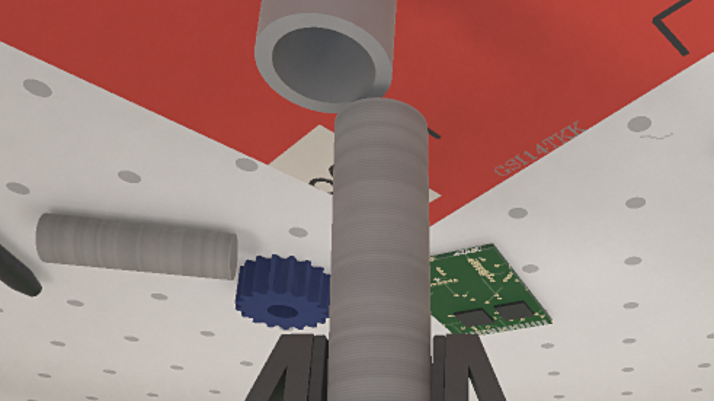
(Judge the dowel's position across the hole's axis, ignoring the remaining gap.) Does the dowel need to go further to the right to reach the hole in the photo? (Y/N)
N
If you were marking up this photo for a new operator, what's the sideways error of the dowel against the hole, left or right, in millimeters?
Right, 7.9 mm
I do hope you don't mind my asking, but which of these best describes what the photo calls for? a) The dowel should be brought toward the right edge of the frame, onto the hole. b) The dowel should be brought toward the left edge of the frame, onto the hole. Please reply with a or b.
b
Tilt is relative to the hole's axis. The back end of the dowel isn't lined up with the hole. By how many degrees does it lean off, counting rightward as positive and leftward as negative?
+3°
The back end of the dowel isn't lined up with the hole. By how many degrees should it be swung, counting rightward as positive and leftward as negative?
-3°
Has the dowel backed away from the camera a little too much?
Yes
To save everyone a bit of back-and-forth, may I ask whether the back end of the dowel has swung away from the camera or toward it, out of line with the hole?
Away
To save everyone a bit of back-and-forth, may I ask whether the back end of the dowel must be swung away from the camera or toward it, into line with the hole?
Toward
